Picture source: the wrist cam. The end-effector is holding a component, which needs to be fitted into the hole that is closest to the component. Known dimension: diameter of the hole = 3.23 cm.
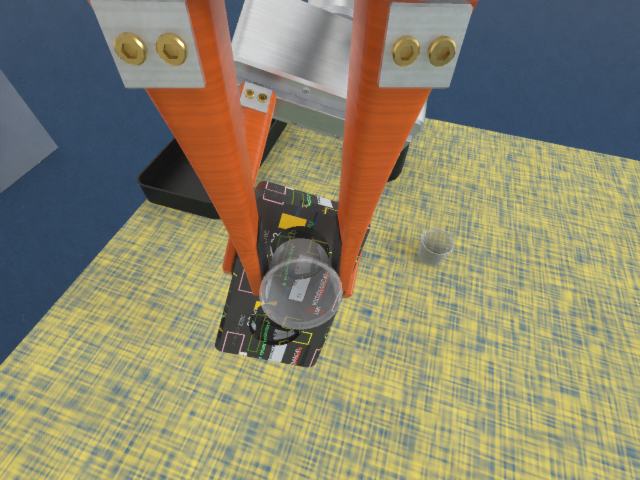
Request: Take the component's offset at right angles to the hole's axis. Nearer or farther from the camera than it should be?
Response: nearer
